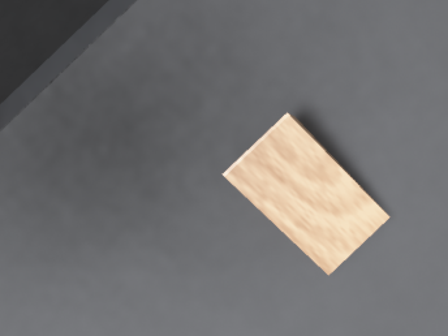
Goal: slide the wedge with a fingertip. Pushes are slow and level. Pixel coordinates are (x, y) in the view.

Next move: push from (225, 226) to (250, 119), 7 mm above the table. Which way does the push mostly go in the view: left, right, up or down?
up

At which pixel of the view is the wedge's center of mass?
(296, 182)

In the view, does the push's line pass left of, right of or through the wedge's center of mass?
Left of it

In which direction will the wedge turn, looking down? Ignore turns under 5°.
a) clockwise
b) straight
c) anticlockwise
a
